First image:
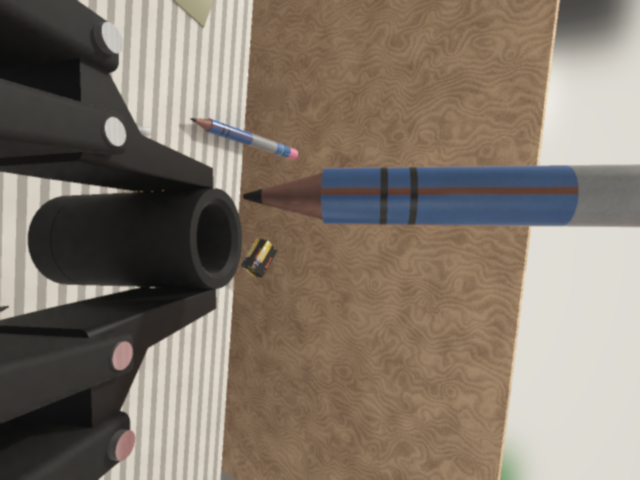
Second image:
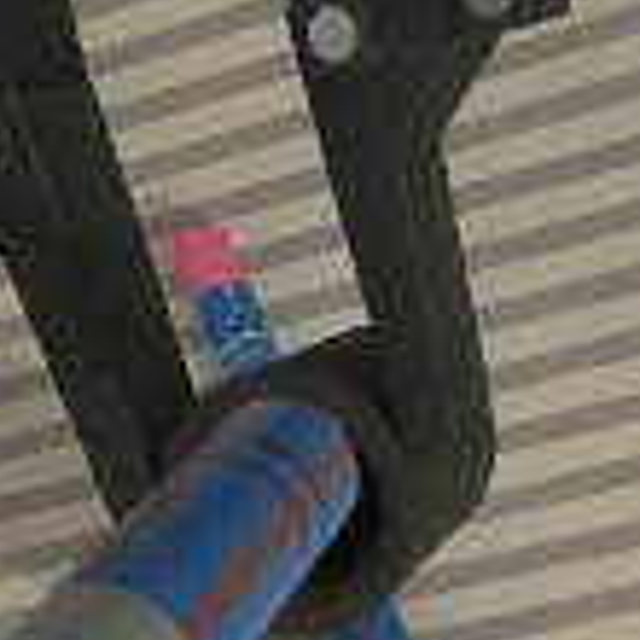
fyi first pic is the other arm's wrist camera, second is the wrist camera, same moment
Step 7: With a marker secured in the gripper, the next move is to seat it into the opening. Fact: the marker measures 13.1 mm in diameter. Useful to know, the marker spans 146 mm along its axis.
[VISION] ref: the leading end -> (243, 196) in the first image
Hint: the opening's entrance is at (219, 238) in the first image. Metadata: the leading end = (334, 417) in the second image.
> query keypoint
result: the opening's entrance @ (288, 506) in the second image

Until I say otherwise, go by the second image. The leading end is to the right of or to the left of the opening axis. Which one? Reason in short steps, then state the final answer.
Leading end at (334, 417), opening at (288, 506)
Gap along the axis ≈ 11.5 mm
Pushed straight in, it lands at (360, 403)
Its miss has a component of 77.5 px to the right
Scale that way ≈ 9.65 px/mm
Offset = 77.5 / 9.65 = 8.0 mm
Answer: Right
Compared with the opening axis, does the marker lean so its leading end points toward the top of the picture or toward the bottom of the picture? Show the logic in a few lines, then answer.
Leading end at (334, 417)
50 mm back along its center line: (190, 580)
If it were straight, that would be at (182, 503)
The difference has a component of 78.1 px toward the bottom of the picture
At about 13.52 px/mm, that's 78.1 / 13.52 = 5.8 mm
Its rear end leans asin(5.8 / 50) = 7° that way, so its leading end points toward the top of the picture
Answer: Up
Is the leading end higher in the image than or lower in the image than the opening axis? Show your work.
Leading end at (334, 417), opening at (288, 506)
Gap along the axis ≈ 11.5 mm
Pushed straight in, it lands at (360, 403)
Its miss has a component of 104.9 px toward the top of the picture
Scale that way ≈ 10.18 px/mm
Offset = 104.9 / 10.18 = 10.3 mm
Answer: Higher
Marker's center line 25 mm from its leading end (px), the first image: (347, 196)
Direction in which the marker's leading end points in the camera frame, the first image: [-0.99, -0.02, 0.14]
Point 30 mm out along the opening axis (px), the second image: (207, 561)
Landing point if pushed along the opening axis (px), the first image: (201, 198)
